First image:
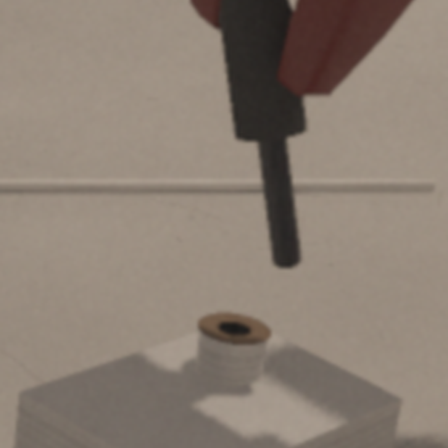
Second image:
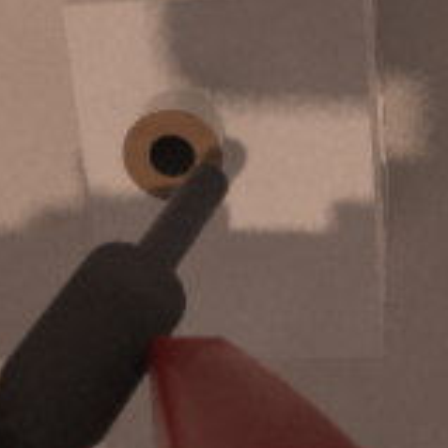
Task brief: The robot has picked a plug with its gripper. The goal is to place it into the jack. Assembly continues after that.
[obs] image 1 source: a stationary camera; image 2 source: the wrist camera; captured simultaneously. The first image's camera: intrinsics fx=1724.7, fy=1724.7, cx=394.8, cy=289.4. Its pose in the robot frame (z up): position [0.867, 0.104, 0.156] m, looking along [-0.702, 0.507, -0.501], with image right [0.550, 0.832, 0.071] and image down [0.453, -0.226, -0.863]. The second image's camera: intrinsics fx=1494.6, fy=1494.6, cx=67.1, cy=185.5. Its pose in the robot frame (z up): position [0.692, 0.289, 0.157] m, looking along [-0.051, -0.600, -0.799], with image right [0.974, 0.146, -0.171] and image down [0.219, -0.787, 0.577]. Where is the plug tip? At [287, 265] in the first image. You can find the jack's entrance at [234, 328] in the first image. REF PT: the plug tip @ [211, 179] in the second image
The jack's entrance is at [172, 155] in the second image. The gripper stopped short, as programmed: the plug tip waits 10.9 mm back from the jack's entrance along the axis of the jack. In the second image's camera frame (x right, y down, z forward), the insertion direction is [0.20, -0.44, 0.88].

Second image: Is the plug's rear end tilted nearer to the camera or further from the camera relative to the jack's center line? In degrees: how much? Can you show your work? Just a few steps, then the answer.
Tip at [211, 179]
30 mm back along its center line: [71, 376]
If it were straight, that would be at [166, 352]
The difference has a component of 59.1 px further from the camera
At about 10.89 px/mm, that's 59.1 / 10.89 = 5.4 mm
Its rear end leans asin(5.4 / 30) = 10° that way, so its tip points nearer to the camera
=> 10° further
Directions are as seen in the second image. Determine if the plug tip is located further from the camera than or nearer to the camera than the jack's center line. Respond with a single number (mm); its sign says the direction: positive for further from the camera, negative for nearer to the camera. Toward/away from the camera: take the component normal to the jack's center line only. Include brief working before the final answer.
The second image: tip at [211, 179], jack at [172, 155]
The first image: tip at [287, 265], jack at [234, 328]
Let g be the gap along the axis, d the offset away from the second image's camera, and s the offset to the right in the second image
s ≈ 4.3 mm
In the second image it looks 0.9 mm out along the axis: 0.44 g + 0.9 d - 0.03 s = 0.9
In the first image it looks 9.3 mm out along the axis: 0.91 g - 0.21 d - 0.36 s = 9.3
Solving: g = 10.9 mm, d = -4.2 mm
=> -4.2
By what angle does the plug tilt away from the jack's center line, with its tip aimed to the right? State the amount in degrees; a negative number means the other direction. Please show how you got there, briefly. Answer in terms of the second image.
Tip at [211, 179]
30 mm back along its center line: [71, 376]
If it were straight, that would be at [166, 352]
The difference has a component of 85.7 px to the left
At about 13.14 px/mm, that's 85.7 / 13.14 = 6.5 mm
Its rear end leans asin(6.5 / 30) = 13° that way, so its tip points to the right
=> 13
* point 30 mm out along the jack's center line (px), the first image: [265, 118]
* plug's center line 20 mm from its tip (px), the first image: [269, 118]
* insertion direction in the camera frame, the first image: [-0.17, 0.91, 0.38]
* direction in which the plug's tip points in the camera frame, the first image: [0.10, 0.95, 0.30]
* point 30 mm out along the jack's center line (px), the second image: [123, 308]
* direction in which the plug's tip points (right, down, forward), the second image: [0.43, -0.51, 0.74]
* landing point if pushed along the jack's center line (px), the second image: [223, 131]
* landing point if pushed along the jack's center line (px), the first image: [276, 339]
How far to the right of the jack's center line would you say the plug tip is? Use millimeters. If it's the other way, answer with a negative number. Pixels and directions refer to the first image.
5.8
